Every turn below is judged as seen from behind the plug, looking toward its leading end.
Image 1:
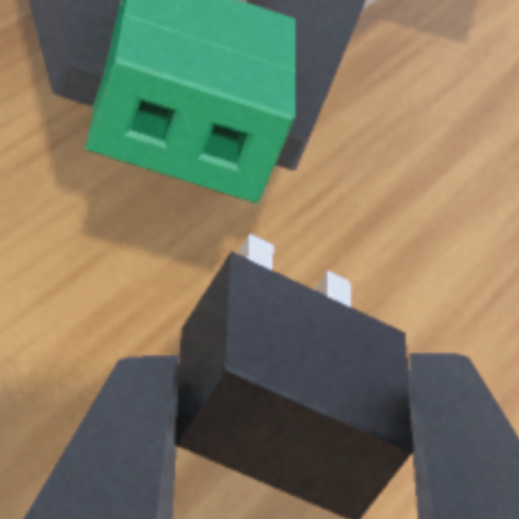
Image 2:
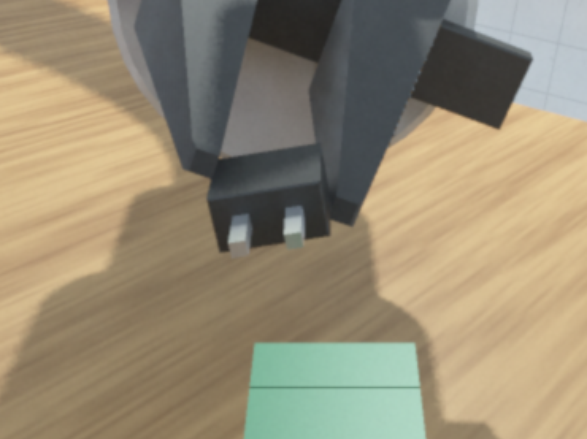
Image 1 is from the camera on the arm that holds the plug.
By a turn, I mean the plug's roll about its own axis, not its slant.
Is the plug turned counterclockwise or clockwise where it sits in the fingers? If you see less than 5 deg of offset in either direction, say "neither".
Clockwise
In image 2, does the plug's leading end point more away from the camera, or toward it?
Toward
